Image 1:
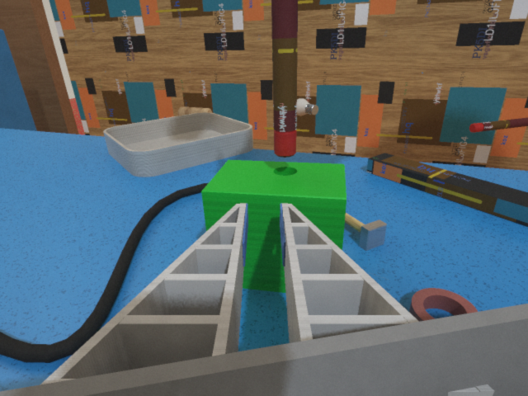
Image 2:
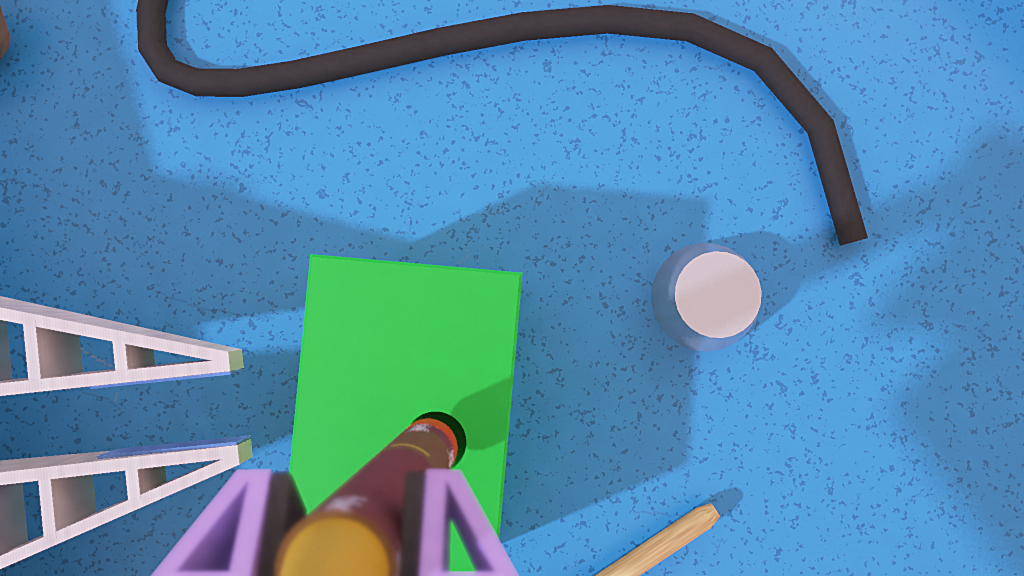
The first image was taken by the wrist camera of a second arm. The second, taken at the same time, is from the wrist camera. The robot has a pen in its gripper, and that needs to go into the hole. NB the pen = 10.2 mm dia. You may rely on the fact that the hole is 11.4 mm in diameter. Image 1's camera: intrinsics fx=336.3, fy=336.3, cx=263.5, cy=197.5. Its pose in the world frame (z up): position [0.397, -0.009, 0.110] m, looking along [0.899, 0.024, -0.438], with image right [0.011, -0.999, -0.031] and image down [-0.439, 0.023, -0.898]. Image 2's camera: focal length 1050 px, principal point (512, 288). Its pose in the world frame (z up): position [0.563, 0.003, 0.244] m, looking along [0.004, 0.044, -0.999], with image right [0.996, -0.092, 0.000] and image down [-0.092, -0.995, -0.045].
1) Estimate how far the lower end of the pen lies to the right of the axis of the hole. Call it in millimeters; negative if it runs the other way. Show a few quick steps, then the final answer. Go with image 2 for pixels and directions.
Leading end at (428, 447), hole at (435, 442)
Gap along the axis ≈ 8.5 mm
Pushed straight in, it lands at (432, 442)
Its miss has a component of 3.1 px left
Scale that way ≈ 5.47 px/mm
Offset = 3.1 / 5.47 = 0.6 mm
Answer: -0.6

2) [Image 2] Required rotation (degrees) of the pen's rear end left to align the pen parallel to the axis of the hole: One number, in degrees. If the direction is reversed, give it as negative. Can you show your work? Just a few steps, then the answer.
Leading end at (428, 447)
50 mm back along its center line: (397, 489)
If it were straight, that would be at (397, 489)
The difference has a component of 0.4 px left
At about 7.85 px/mm, that's 0.4 / 7.85 = 0.1 mm
Its rear end leans asin(0.1 / 50) = 0° that way
Answer: 0
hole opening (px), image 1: (285, 171)
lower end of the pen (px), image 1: (285, 154)
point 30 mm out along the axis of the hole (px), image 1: (285, 106)
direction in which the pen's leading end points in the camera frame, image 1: [0.03, 0.90, 0.44]
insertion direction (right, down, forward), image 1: [0.03, 0.90, 0.44]
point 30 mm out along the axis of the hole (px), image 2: (421, 462)
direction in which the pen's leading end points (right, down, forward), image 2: [0.00, 0.04, 1.00]
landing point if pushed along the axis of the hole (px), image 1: (285, 171)
